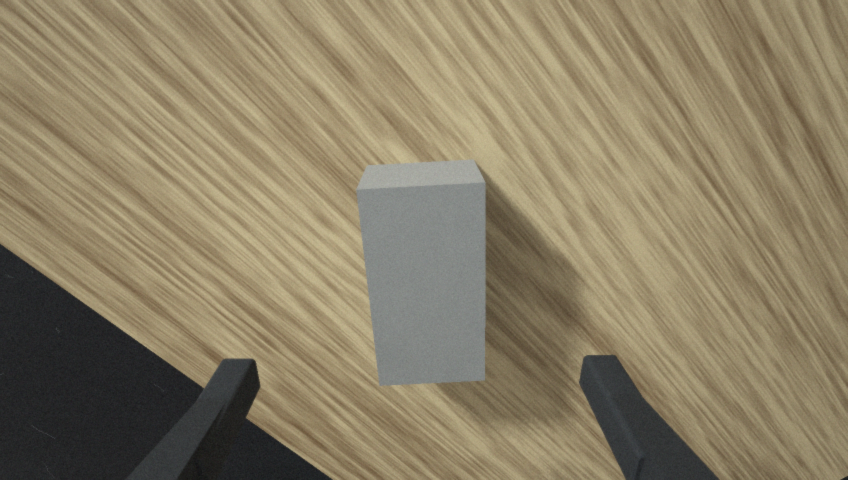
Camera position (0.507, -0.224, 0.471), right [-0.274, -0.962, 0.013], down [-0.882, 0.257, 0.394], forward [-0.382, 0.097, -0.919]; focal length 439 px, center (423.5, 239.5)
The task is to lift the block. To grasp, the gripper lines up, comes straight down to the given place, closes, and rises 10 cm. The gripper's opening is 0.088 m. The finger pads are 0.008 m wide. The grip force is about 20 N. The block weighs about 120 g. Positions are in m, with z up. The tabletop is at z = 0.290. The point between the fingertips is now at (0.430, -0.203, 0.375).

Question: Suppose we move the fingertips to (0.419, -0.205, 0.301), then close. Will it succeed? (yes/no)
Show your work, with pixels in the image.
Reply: Open fingertips: (330, 276) and (531, 275)
Their height above the table: 0.011 m
Way in: clear.
The fingers overlap it by 0.024 m from their tips.
Width at the pads: 0.044 m
Once gripped, the pads press on it head-on.
Weight: about 120 g
Center of mass: (426, 273), 0.005 m horizontally from the middle of where it's gripped
The pads can hold that.
Answer: yes

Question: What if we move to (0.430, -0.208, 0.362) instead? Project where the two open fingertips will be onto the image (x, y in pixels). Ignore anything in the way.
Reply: (290, 339) and (583, 336)

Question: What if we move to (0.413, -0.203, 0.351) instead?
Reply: (302, 364) and (563, 361)
